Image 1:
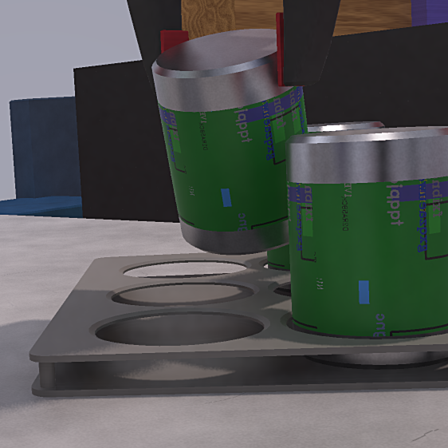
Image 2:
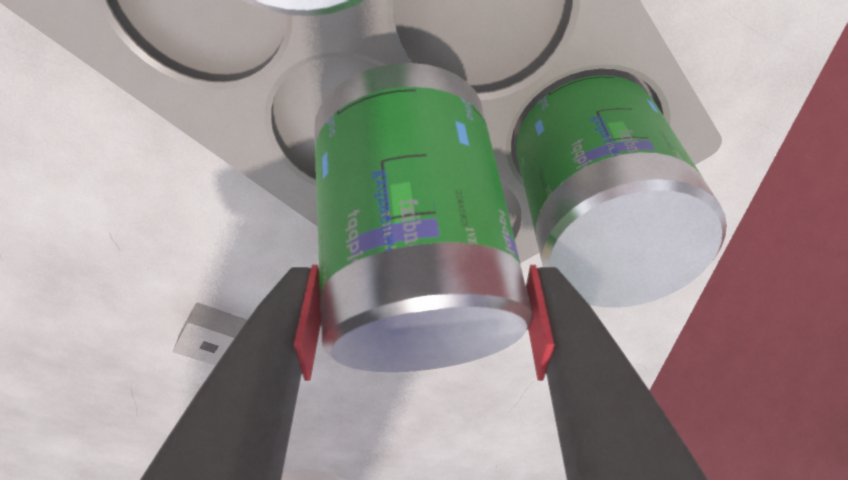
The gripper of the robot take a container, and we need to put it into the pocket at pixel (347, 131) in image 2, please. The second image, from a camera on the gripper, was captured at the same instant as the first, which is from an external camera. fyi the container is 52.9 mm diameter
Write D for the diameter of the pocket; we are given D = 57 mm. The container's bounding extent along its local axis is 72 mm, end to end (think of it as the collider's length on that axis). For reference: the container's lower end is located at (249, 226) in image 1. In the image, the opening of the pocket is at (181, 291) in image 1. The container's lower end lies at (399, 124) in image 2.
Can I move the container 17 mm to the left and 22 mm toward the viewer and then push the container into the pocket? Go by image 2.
No. That move goes the wrong way. Swing the container's tail end 10° to the left and 16° toward the viewer, pivoting on its leading end. Move the container 17 mm to the left and 22 mm away from the viewer. Then push it straight in.

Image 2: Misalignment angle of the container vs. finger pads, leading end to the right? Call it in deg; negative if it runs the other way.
-7
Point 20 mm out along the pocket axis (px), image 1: (179, 242)
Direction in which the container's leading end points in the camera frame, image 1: [0.22, 0.90, 0.39]
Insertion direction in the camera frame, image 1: [0.07, 0.99, 0.11]
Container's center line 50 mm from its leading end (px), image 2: (418, 265)
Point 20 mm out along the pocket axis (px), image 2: (341, 162)
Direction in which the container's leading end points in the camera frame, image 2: [-0.13, -0.87, 0.48]
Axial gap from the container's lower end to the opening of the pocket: 25 mm
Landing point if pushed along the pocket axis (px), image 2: (402, 86)
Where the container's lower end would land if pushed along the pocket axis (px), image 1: (252, 289)
